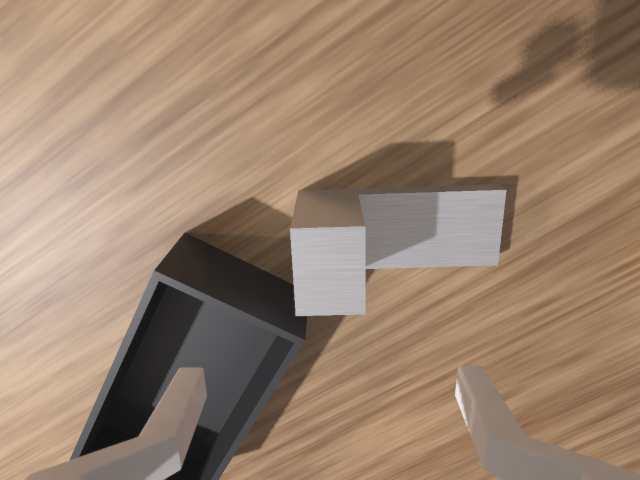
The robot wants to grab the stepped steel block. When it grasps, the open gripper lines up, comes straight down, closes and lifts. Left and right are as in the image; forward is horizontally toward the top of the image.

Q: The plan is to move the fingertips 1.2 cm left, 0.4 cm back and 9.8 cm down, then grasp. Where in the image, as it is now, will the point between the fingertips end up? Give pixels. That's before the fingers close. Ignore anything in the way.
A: [302, 254]

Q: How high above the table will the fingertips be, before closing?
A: 4.6 cm

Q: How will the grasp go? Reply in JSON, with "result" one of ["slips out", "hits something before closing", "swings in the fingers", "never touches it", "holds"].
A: {"result": "holds"}

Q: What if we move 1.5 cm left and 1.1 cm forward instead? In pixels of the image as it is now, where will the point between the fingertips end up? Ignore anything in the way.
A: [274, 347]

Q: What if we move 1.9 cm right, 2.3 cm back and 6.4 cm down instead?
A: [374, 326]

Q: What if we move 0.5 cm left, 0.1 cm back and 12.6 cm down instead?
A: [318, 226]

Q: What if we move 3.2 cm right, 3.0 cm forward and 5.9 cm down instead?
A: [418, 210]

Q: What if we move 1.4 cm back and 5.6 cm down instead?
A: [329, 318]

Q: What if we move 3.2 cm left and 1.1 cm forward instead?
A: [208, 346]

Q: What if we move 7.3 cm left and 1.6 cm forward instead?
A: [50, 329]
